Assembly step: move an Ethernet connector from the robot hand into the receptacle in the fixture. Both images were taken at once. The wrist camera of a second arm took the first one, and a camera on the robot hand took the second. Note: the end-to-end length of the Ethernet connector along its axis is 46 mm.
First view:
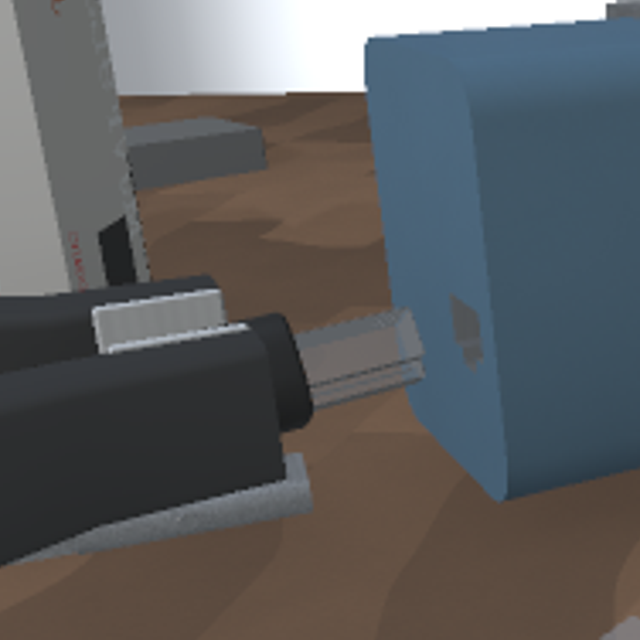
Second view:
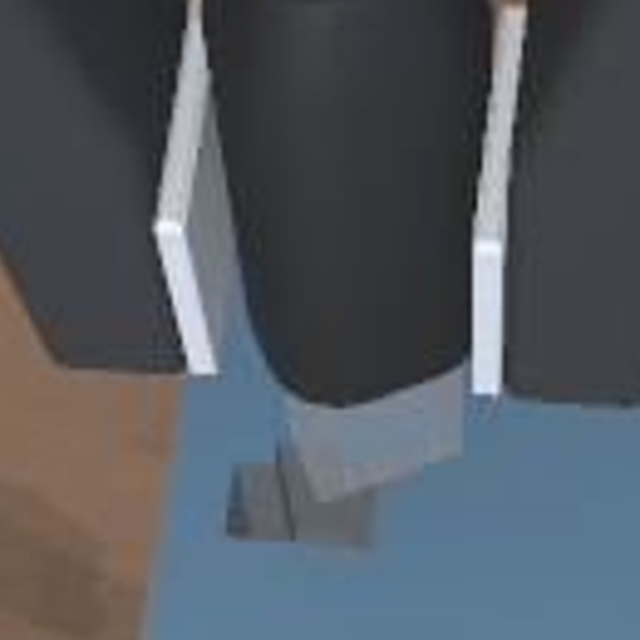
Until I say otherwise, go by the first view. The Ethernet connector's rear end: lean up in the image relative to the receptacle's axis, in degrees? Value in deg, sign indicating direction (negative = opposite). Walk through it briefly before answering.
Tip at (410, 339)
10 mm back along its center line: (334, 359)
If it were straight, that would be at (333, 353)
The difference has a component of 5.9 px down in the image
At about 7.78 px/mm, that's 5.9 / 7.78 = 0.8 mm
Its rear end leans asin(0.8 / 10) = 5° that way, so its tip points up in the image
So: -5
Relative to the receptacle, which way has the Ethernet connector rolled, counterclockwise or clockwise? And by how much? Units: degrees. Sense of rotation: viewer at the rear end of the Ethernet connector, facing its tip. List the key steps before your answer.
Across its tip, its midline runs from (400, 308) to (421, 370)
Matched to the receptacle, that would run from (404, 307) to (417, 370)
So it's rolled about 28° counterclockwise
So: counterclockwise, 28°
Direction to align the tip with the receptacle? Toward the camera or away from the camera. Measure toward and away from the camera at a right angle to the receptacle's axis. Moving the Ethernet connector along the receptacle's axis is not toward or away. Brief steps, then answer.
The first view: tip at (410, 339), receptacle at (466, 328)
The second view: tip at (376, 447), receptacle at (302, 503)
Let g be the gap along the axis, d the offset away from the first view's camera, and s the offset downward in the first view
s ≈ 0.2 mm
In the first view it looks 7.3 mm out along the axis: 0.96 g + 0.27 d = 7.3
In the second view it looks 6.4 mm across the axis (right is positive): 1.0 d - 0.02 s = 6.4
Solving: g = 5.8 mm, d = 6.4 mm
So: toward
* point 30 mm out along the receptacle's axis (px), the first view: (222, 371)
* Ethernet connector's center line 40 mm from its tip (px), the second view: (345, 17)
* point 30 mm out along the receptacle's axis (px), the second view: (261, 265)
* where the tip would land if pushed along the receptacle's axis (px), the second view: (379, 486)
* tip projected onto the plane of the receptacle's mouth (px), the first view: (453, 331)
